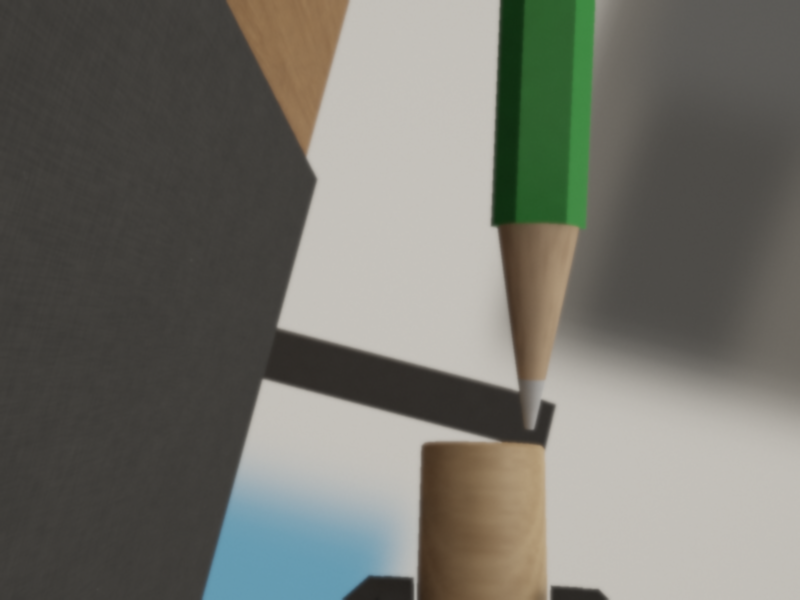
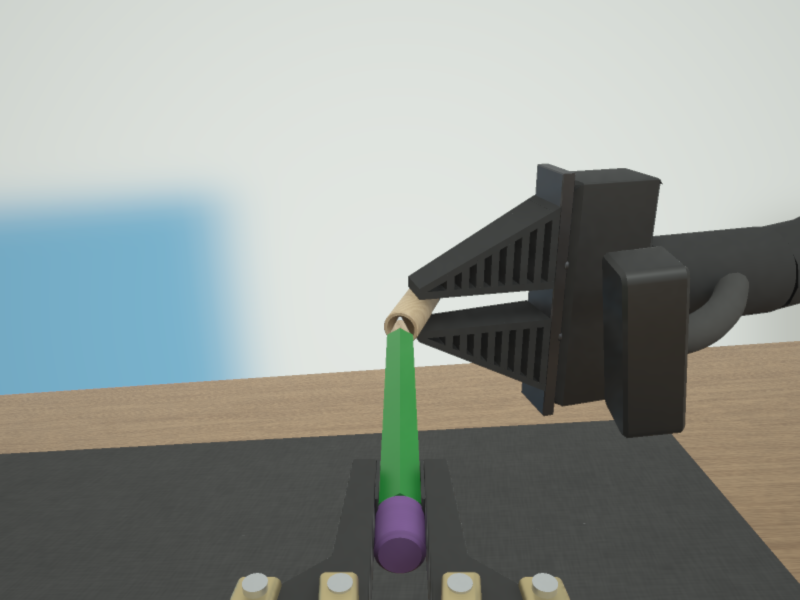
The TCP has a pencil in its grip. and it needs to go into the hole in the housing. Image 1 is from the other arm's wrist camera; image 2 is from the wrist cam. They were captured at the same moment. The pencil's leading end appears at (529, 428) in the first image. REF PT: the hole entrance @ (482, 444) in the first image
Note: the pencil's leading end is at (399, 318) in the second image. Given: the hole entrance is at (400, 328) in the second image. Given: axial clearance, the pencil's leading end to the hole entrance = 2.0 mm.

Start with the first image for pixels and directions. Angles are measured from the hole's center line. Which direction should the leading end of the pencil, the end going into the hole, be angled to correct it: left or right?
right

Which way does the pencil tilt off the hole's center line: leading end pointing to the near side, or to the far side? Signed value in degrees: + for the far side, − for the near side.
16

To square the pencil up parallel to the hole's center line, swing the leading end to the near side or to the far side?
near side
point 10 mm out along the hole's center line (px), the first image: (482, 361)
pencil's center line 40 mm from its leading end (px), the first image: (543, 88)
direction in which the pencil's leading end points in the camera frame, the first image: [-0.04, 1.00, 0.02]
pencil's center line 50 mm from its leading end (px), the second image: (399, 373)
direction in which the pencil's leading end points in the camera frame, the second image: [0.00, -0.34, 0.94]
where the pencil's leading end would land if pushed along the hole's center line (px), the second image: (401, 316)
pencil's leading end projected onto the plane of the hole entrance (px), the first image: (529, 446)

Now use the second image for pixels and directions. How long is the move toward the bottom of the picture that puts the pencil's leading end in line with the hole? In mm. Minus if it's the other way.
5.5

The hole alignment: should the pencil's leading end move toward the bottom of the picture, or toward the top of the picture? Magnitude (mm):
down, 5.5 mm

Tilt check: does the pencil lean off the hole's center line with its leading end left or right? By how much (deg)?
left, 16 degrees

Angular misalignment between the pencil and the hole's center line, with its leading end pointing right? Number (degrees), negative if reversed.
-16
